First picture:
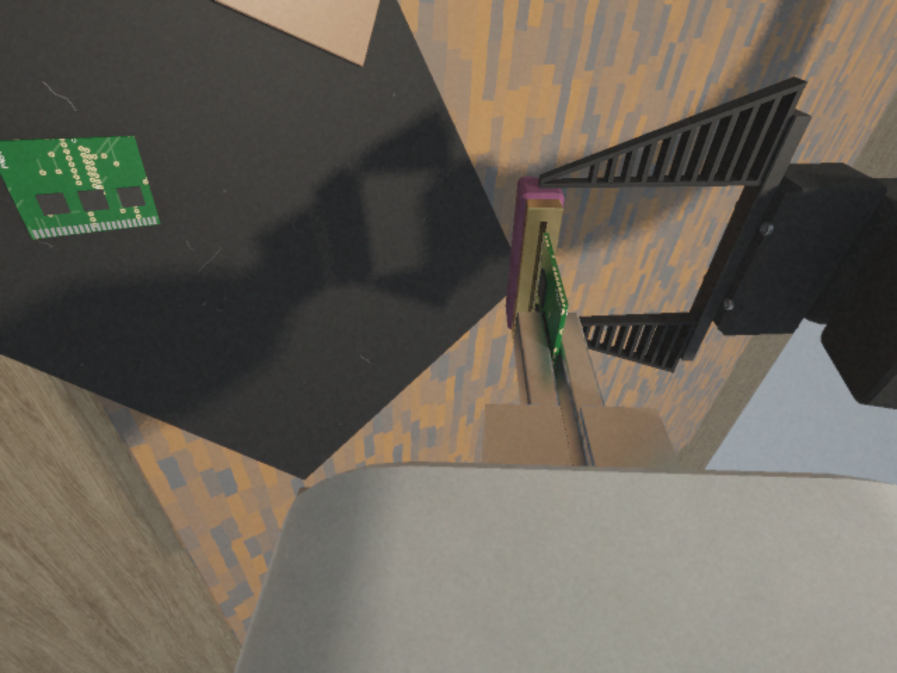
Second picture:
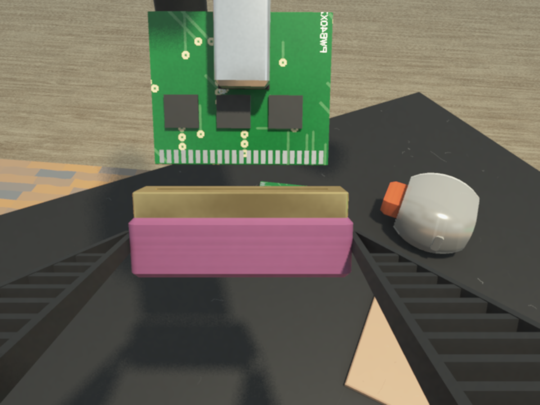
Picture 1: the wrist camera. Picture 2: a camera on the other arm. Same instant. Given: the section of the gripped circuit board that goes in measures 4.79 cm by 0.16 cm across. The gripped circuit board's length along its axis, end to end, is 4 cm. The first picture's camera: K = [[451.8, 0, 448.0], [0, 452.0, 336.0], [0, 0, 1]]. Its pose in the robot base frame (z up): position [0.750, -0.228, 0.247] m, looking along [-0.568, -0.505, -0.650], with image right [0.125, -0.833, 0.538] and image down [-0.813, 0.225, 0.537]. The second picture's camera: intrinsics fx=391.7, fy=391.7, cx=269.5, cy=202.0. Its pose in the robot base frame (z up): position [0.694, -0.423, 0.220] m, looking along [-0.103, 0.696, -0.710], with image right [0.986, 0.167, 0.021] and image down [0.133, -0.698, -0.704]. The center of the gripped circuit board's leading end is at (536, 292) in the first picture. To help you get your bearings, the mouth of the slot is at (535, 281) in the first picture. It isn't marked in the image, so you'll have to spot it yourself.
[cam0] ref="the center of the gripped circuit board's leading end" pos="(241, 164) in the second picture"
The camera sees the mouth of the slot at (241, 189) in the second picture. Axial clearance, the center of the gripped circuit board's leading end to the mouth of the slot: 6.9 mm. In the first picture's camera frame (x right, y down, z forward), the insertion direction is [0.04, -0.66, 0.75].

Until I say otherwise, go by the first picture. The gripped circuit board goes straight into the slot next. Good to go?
Yes. It's lined up and straight, so push it straight in.
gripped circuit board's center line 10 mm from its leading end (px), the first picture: (540, 309)
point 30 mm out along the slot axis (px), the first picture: (545, 334)
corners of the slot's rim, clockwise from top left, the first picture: (540, 221), (547, 221), (530, 331), (525, 331)
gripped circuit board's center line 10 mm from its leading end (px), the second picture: (241, 128)
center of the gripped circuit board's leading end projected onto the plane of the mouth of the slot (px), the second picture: (241, 188)
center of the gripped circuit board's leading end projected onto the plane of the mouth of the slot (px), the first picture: (534, 281)
